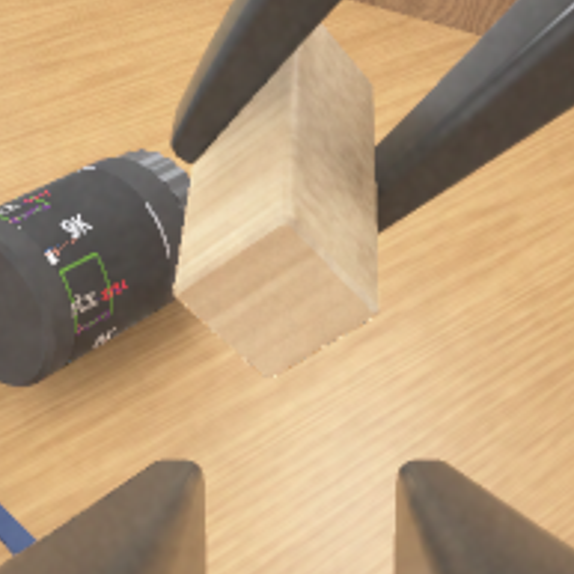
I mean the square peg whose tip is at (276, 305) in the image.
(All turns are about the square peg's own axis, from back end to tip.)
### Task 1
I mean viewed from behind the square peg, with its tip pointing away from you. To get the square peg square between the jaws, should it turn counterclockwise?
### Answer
No
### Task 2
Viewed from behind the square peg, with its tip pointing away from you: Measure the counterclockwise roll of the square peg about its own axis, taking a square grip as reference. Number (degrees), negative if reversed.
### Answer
11
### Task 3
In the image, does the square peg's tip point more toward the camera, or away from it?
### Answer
Toward
